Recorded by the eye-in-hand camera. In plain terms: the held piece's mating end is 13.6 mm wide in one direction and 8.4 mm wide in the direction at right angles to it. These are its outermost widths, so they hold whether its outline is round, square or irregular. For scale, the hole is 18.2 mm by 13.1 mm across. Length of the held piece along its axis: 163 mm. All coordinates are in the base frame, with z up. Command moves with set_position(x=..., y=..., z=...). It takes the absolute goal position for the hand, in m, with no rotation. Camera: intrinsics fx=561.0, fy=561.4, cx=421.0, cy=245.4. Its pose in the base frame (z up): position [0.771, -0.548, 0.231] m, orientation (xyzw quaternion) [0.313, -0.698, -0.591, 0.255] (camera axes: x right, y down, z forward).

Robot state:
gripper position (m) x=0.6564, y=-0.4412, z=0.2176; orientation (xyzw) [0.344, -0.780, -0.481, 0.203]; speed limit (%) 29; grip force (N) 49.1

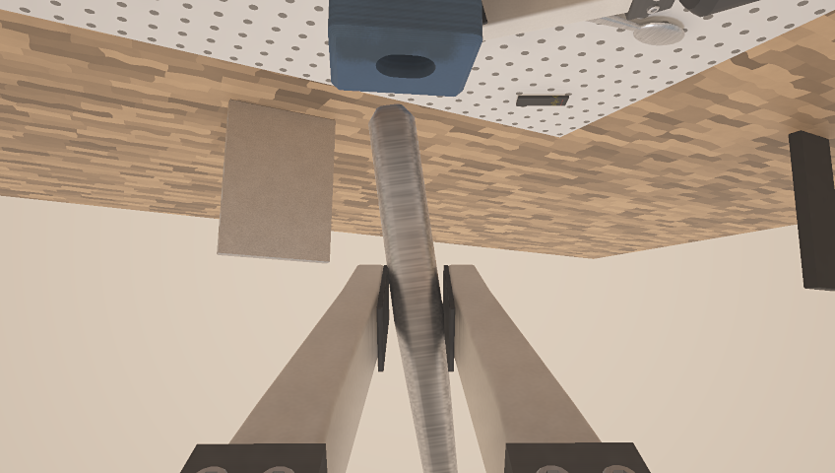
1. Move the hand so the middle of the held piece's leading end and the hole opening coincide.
set_position(x=0.6497, y=-0.4408, z=0.2019)

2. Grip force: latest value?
49.1 N
